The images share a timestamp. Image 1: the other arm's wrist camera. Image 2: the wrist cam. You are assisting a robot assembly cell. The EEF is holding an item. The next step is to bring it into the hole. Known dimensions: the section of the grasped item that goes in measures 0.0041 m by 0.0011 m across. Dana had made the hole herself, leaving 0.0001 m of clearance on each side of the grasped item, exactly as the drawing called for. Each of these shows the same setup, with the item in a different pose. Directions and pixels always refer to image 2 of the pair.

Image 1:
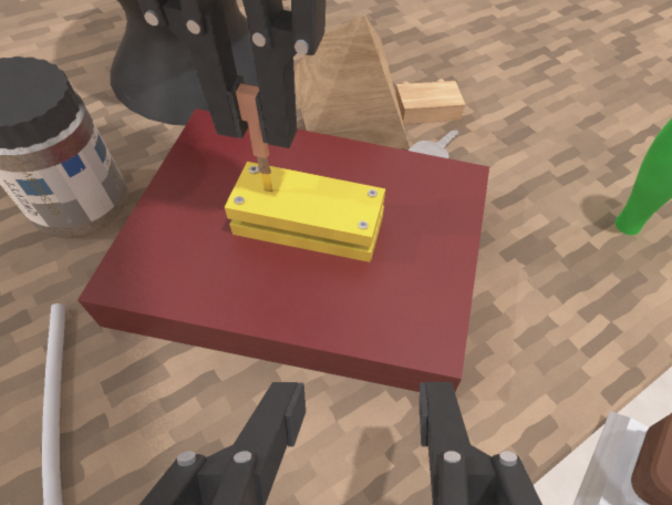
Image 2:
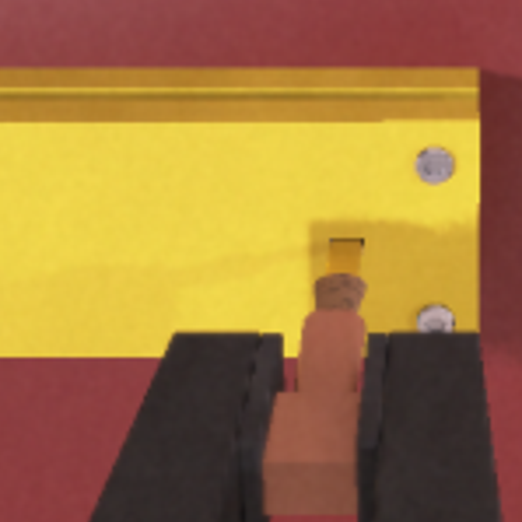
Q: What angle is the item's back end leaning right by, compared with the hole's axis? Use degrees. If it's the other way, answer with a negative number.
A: 0

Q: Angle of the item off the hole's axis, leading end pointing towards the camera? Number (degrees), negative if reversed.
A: 0

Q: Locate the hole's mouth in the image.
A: (346, 242)

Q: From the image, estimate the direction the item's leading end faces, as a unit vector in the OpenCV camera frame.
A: [0.00, -0.34, 0.94]

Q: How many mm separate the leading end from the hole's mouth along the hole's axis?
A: 0.2 mm

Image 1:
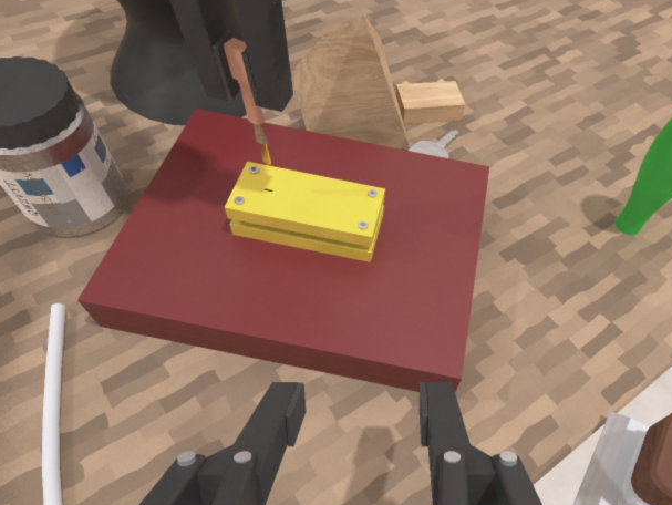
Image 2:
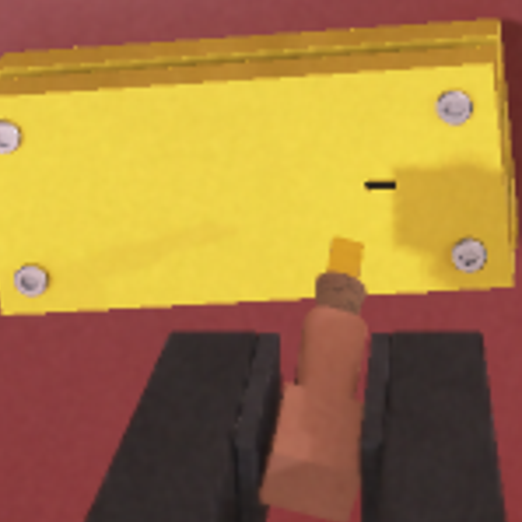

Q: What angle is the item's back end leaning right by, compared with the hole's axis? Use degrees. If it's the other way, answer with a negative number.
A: 4

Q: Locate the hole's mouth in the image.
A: (380, 184)

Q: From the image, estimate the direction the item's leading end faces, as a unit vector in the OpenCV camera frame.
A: [0.00, -0.34, 0.94]

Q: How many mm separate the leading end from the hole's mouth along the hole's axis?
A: 18.5 mm

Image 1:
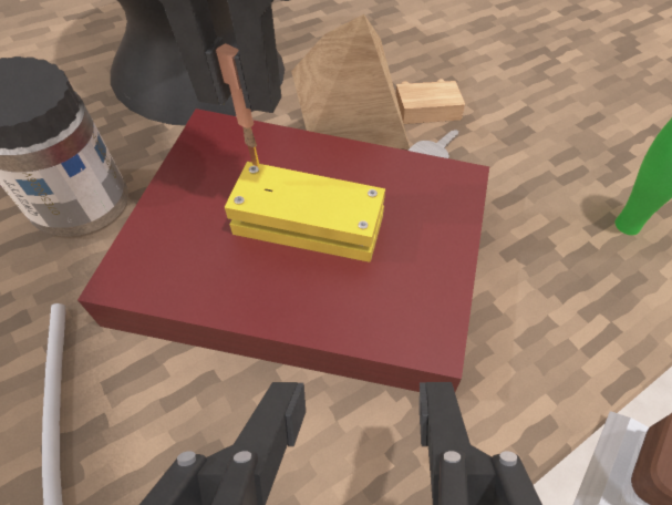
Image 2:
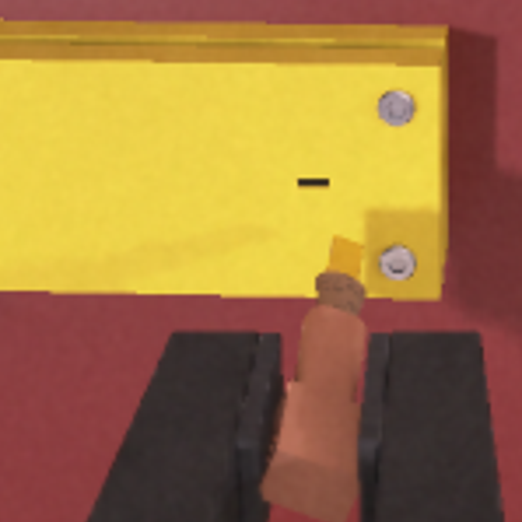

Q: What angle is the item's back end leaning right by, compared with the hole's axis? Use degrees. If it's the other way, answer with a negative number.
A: 3

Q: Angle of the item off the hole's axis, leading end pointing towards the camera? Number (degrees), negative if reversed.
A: 2

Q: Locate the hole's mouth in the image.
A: (313, 182)

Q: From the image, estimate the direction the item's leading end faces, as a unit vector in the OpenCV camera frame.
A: [0.00, -0.34, 0.94]

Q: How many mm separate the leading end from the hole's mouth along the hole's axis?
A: 11.6 mm

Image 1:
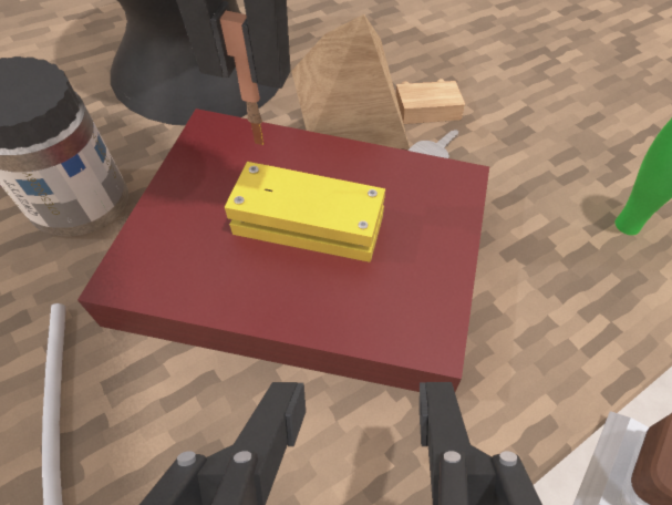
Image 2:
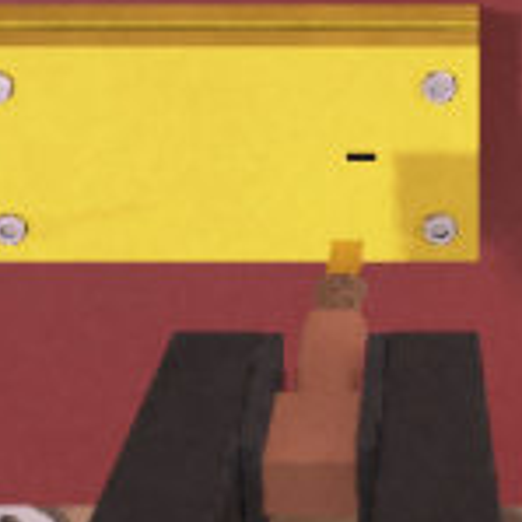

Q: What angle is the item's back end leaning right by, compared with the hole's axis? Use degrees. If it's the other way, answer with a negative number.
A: 0

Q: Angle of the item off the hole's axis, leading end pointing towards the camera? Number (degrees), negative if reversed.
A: 0

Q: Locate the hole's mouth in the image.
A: (361, 156)

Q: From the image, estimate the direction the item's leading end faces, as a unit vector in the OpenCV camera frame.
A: [0.00, -0.34, 0.94]

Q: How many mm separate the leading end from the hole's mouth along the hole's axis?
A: 29.1 mm

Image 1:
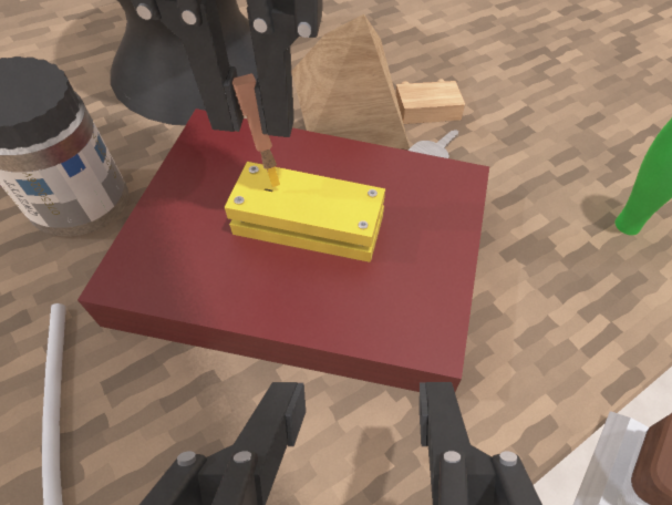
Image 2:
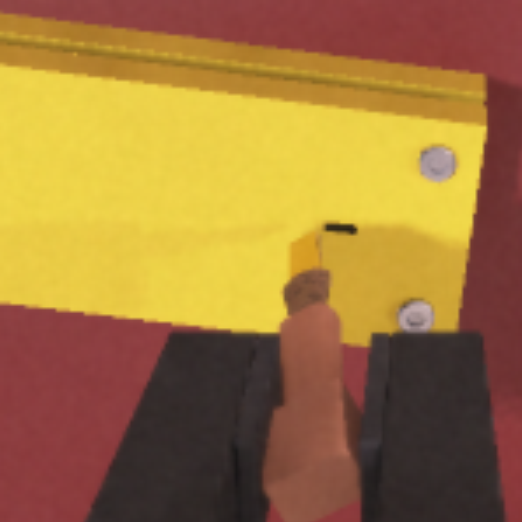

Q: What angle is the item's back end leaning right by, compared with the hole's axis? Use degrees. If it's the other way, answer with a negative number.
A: 6

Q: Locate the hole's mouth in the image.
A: (340, 228)

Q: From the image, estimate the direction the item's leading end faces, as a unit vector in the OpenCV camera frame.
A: [-0.11, -0.36, 0.93]

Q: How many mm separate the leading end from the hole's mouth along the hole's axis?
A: 4.0 mm
